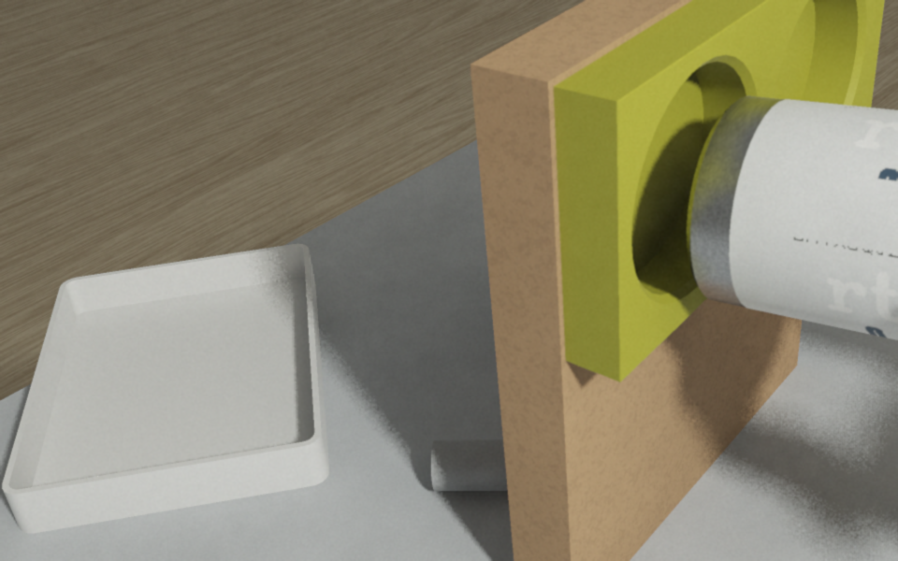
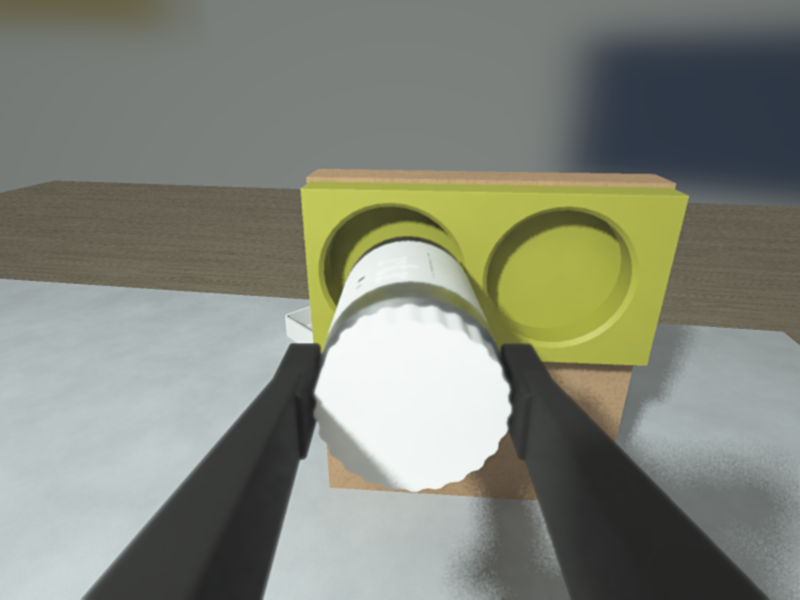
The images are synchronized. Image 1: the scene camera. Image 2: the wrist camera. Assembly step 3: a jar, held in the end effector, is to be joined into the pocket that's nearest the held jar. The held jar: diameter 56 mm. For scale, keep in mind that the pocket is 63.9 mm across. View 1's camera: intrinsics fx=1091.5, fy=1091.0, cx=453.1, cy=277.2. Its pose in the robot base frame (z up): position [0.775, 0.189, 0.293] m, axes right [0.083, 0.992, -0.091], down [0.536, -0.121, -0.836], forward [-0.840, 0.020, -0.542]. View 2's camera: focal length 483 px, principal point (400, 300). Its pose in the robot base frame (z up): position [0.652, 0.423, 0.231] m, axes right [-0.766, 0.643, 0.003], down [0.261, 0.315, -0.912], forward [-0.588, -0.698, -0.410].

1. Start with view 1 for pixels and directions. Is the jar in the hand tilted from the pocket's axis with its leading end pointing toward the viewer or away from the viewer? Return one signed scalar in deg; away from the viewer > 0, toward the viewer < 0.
-2
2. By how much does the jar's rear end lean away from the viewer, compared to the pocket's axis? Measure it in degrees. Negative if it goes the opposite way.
2
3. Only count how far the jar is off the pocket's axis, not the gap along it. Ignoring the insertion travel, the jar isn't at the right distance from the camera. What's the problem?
It's too far from the camera.
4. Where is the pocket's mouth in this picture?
(699, 182)
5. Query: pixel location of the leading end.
(728, 198)
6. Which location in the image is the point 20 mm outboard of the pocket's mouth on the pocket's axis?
(769, 201)
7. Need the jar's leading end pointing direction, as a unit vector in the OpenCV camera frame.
[-0.80, -0.19, 0.56]
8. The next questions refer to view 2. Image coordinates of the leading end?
(407, 295)
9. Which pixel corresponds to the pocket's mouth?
(391, 276)
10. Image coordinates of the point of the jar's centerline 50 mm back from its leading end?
(409, 342)
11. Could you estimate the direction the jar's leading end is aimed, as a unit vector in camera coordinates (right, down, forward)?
[0.00, -0.34, 0.94]
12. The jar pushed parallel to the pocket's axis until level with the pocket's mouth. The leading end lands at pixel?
(407, 291)
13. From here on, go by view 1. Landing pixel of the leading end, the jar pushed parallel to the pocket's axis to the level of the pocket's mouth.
(712, 194)
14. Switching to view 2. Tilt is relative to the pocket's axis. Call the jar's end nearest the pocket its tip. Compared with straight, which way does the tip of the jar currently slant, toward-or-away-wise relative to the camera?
Away from the camera
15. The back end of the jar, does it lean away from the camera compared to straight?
No
